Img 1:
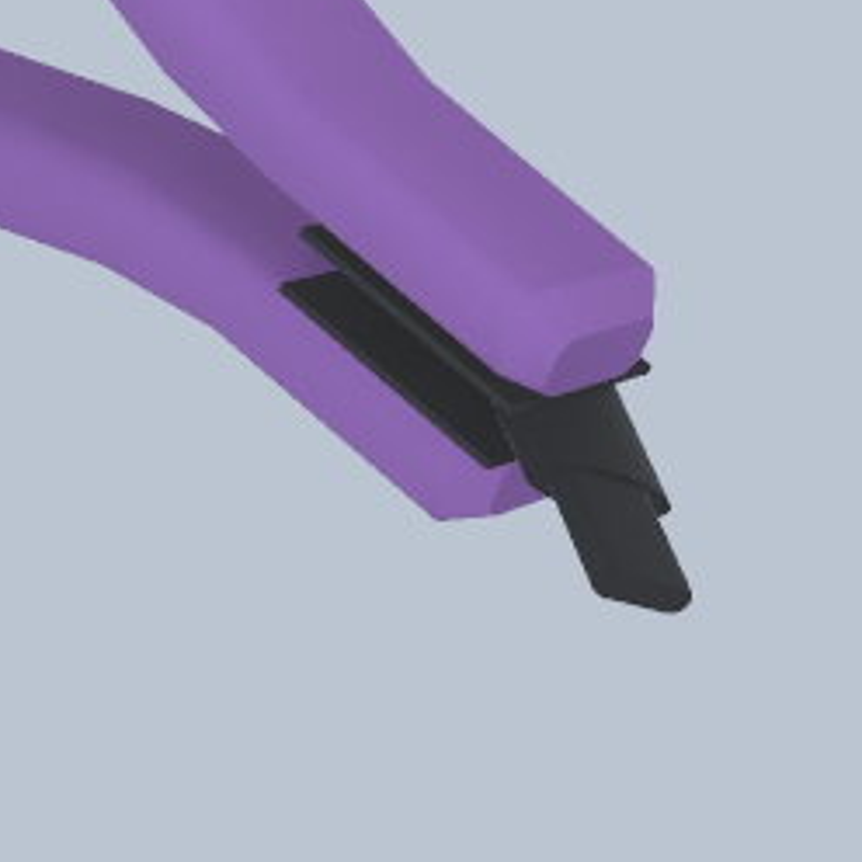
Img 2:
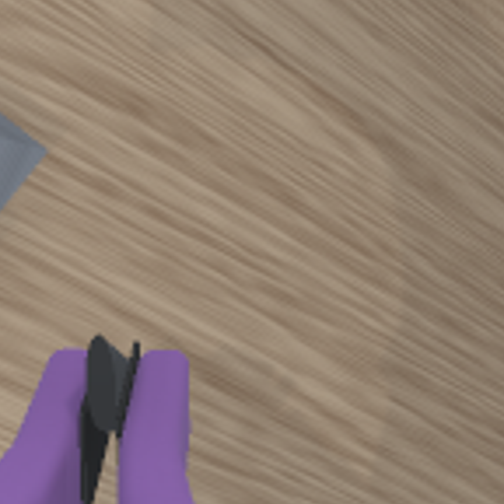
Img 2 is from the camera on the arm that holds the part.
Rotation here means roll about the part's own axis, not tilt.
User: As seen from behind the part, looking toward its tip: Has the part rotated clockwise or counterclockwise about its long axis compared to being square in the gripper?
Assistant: counterclockwise
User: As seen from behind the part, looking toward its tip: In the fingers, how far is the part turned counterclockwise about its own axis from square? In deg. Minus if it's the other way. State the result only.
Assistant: 7
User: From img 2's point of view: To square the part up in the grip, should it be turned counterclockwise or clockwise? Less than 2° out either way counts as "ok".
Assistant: clockwise
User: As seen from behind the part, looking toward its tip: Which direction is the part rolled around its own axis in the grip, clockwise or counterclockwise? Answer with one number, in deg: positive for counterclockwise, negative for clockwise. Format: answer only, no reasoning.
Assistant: 7
